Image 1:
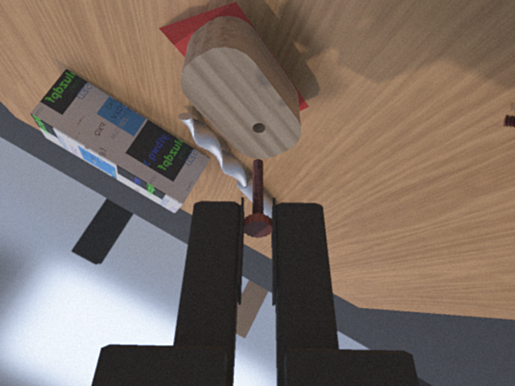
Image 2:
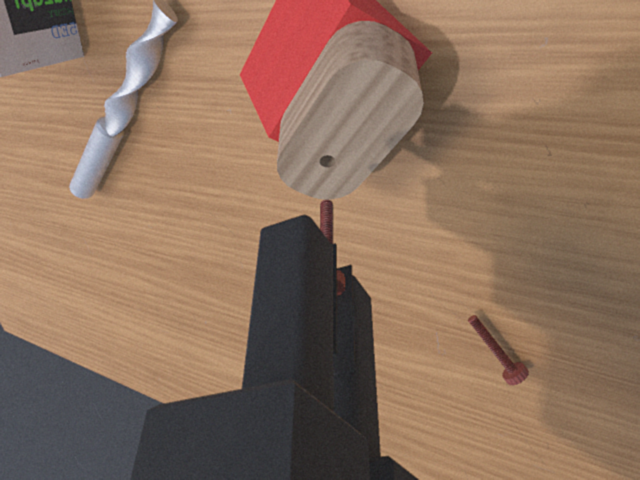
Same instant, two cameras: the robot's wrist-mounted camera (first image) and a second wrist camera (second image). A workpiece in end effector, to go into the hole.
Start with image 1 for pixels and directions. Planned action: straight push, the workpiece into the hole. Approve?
Yes. It's lined up and straight, so guide it straight in.
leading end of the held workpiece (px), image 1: (258, 162)
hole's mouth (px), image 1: (258, 128)
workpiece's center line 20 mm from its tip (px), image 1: (257, 221)
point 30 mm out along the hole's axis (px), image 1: (258, 208)
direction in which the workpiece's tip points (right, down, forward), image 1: [0.01, -0.78, 0.62]
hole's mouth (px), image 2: (327, 161)
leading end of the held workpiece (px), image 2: (326, 203)
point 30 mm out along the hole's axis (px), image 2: (327, 261)
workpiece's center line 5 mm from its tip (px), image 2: (326, 220)
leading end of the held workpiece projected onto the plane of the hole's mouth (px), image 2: (326, 161)
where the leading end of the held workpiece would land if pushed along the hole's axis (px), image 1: (258, 128)
